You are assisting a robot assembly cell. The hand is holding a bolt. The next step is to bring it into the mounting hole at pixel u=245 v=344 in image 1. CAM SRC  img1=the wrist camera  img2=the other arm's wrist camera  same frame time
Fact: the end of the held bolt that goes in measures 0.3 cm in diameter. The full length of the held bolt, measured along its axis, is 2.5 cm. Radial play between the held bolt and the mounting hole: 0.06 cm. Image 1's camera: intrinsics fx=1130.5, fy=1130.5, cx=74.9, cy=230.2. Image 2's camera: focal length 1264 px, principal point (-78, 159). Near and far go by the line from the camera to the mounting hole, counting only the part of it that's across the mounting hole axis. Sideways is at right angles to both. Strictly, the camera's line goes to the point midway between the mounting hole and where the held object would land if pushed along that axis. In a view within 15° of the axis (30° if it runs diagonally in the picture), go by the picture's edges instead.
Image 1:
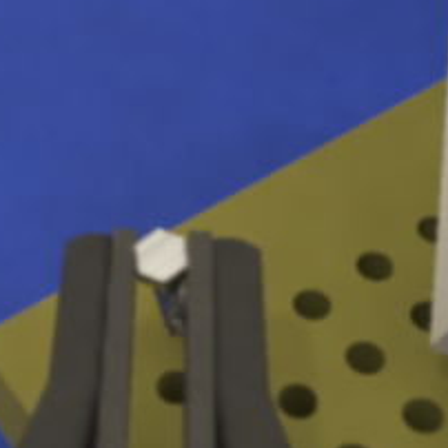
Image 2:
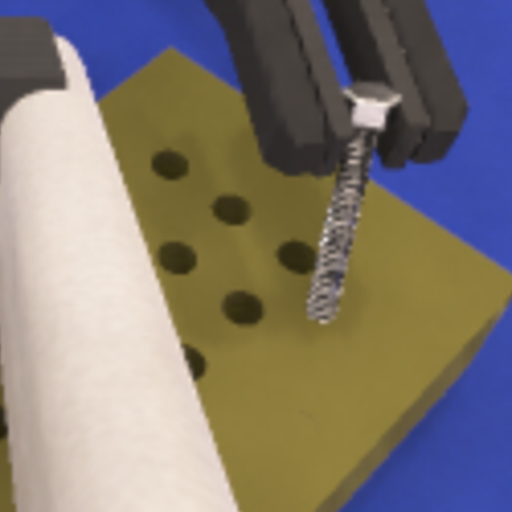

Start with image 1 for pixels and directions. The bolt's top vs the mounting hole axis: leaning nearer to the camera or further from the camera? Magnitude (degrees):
nearer, 21°
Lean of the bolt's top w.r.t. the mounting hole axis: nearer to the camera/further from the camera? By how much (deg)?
nearer, 21°
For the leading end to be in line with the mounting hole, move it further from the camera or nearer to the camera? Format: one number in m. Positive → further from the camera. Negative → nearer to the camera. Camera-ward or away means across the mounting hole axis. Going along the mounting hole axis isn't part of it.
-0.0015
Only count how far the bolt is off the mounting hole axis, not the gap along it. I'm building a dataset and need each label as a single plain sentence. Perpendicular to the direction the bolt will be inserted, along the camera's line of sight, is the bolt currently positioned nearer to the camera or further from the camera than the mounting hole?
It is positioned further from the camera.
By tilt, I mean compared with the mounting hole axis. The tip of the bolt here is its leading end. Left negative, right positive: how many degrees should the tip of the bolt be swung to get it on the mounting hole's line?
-3°
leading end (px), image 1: (178, 325)
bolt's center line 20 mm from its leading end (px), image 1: (164, 272)
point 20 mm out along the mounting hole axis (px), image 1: (258, 225)
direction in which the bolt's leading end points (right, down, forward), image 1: [0.15, 0.32, 0.93]
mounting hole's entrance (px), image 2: (242, 308)
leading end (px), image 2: (319, 314)
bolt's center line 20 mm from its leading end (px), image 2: (360, 138)
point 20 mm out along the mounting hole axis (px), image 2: (287, 185)
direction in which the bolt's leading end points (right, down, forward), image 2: [-0.04, 0.88, 0.48]
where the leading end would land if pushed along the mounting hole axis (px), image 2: (318, 318)
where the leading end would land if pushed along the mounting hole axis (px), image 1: (178, 328)
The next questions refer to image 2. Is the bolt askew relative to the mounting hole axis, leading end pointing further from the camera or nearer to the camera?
nearer
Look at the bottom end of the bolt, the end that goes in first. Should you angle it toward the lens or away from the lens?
away
